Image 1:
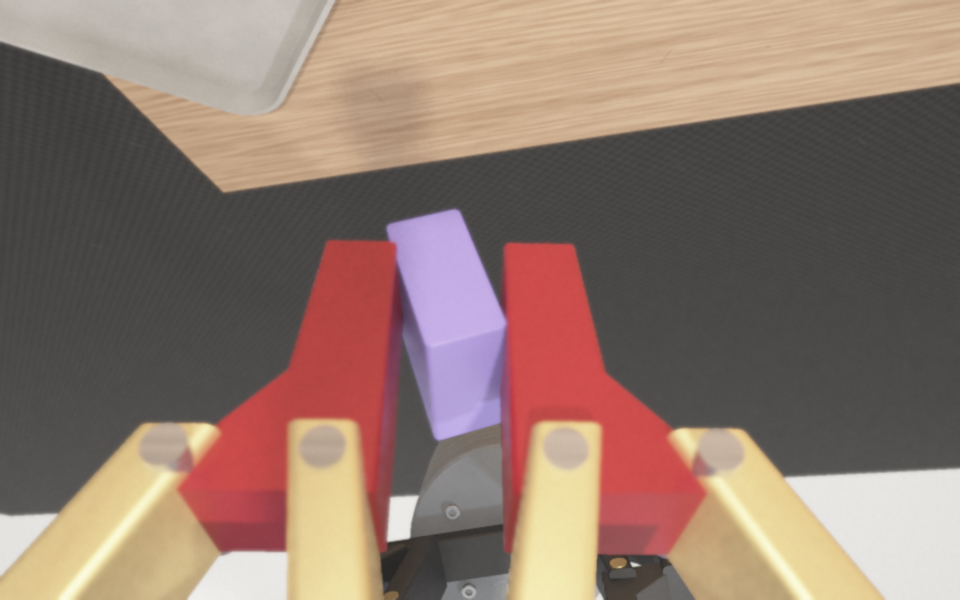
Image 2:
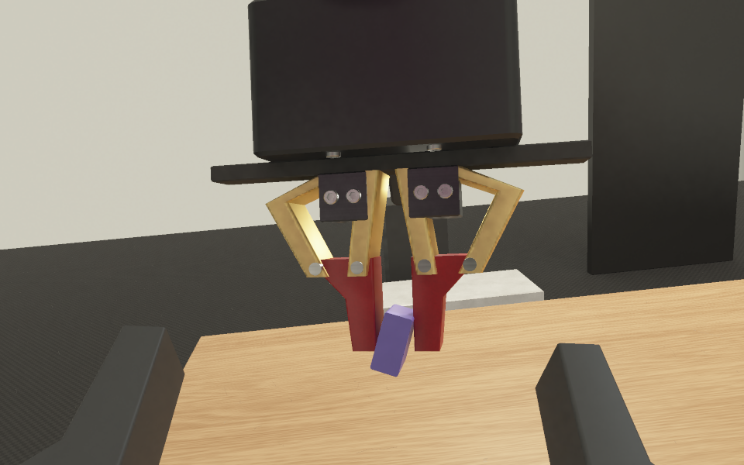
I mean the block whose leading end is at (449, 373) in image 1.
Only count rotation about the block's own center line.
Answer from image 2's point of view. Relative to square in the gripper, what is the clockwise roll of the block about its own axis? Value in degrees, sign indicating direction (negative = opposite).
17
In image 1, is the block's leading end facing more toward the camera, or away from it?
away
